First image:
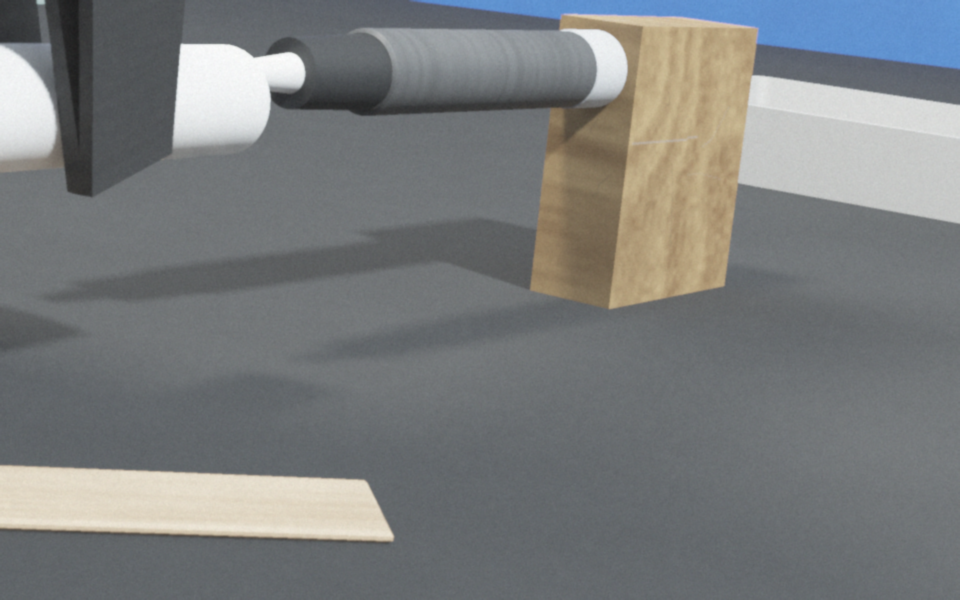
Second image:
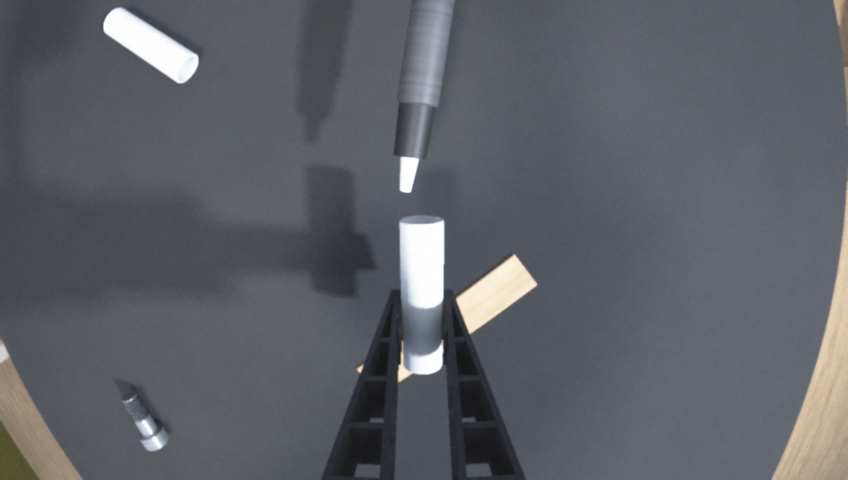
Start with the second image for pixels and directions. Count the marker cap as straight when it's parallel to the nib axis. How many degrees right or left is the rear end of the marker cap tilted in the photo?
9° right.

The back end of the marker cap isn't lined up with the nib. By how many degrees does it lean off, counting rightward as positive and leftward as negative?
+9°

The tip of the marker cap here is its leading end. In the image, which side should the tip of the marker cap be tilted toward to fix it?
Right

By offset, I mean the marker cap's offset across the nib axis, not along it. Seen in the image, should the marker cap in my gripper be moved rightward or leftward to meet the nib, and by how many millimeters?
Leftward, 6.5 mm

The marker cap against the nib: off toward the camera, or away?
away
